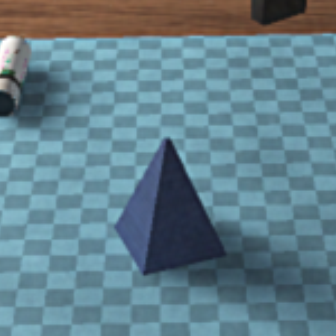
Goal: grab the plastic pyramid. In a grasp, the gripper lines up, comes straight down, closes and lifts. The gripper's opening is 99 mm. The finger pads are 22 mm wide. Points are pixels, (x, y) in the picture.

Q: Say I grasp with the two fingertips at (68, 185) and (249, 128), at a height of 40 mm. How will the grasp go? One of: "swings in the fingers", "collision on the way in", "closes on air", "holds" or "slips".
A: holds
